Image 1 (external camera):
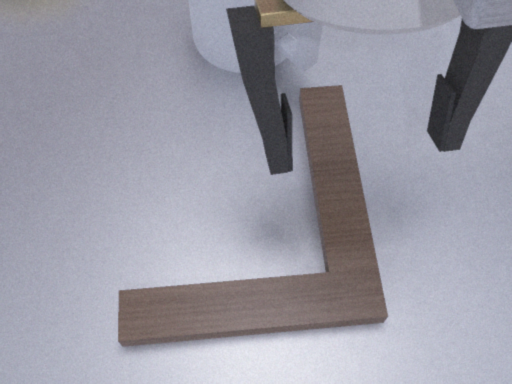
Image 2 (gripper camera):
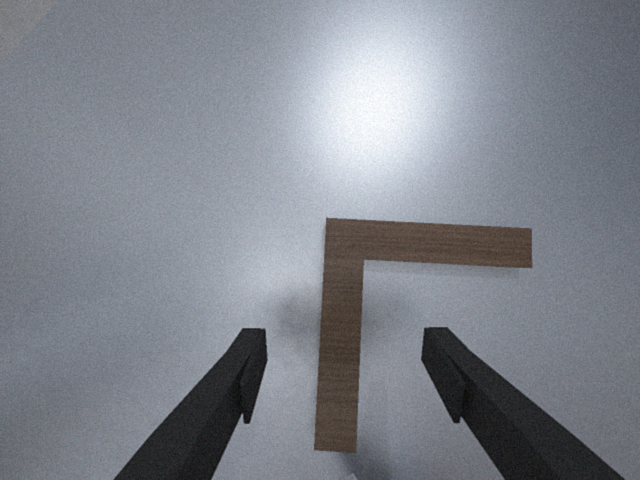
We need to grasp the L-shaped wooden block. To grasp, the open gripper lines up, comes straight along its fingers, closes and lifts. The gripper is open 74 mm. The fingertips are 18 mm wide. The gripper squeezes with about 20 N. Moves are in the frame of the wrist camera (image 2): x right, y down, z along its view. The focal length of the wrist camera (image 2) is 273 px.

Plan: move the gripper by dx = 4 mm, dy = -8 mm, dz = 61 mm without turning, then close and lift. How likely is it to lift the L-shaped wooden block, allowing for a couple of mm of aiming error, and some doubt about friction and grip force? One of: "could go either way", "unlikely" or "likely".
likely
